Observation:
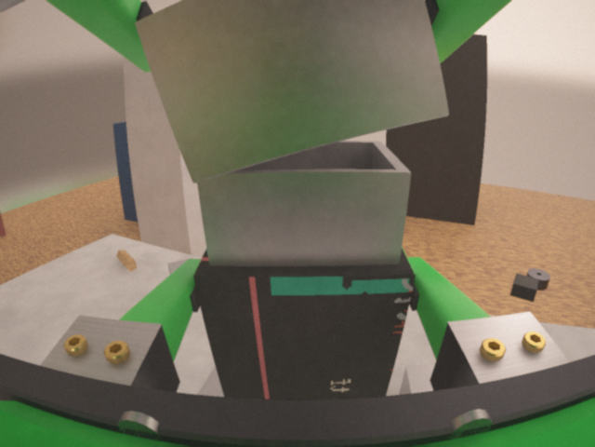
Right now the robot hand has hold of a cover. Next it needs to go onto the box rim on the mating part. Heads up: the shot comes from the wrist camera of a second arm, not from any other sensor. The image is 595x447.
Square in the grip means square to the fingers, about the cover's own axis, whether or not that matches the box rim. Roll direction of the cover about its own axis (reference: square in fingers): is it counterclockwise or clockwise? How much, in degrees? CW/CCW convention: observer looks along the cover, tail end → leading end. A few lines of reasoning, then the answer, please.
Across its leading end, its midline runs from x=214, y=159 to x=419, y=104
Square in the fingers, that would run from x=214, y=159 to x=419, y=104
So it's rolled about 0°
So: 0°
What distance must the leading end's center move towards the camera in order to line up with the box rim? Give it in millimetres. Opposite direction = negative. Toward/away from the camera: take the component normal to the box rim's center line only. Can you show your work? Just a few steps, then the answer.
Leading end at x=316, y=129, box rim at x=303, y=153
Gap along the axis ≈ 5.8 mm
Pushed straight on, it lands at x=316, y=157
Its miss has a component of 4.2 px closer to the camera
Scale that way ≈ 1.23 px/mm
Offset = 4.2 / 1.23 = 3.4 mm
So: -3.4
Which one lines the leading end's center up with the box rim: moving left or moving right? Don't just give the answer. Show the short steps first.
Leading end at x=316, y=129, box rim at x=303, y=153
Gap along the axis ≈ 5.8 mm
Pushed straight on, it lands at x=316, y=157
Its miss has a component of 12.7 px right
Scale that way ≈ 4.85 px/mm
Offset = 12.7 / 4.85 = 2.6 mm
So: left
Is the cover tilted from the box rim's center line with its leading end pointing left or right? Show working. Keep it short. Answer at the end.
Leading end at x=316, y=129
20 mm back along its center line: x=287, y=31
If it were straight, that would be at x=315, y=27
The difference has a component of 28.4 px left
At about 5.37 px/mm, that's 28.4 / 5.37 = 5.3 mm
Its tail end leans asin(5.3 / 20) = 15° that way, so its leading end points right
So: right
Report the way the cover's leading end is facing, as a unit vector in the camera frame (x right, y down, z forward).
[0.28, 0.86, 0.42]
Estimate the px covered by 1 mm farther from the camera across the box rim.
1.2
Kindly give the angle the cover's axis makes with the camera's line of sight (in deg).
79
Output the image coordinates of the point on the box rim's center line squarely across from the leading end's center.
x=303, y=126
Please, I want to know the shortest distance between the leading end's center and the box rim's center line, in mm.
4.3
